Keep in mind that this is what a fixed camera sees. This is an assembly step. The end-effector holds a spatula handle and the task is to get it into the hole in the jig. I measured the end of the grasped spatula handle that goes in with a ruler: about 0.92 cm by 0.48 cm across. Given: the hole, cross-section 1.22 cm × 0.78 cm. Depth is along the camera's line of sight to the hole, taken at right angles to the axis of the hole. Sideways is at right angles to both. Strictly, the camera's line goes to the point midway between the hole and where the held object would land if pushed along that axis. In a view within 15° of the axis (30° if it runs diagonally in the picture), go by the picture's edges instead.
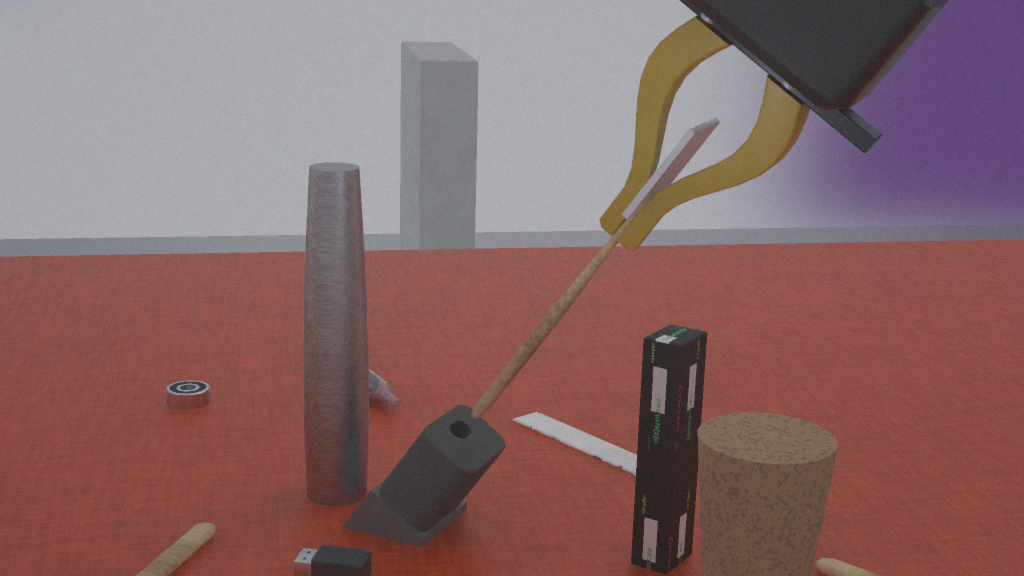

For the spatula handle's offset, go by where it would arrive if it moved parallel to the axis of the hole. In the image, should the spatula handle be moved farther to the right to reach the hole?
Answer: No

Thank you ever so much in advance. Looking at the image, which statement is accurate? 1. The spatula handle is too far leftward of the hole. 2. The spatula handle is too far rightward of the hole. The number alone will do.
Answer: 2

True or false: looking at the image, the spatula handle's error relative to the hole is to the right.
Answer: True
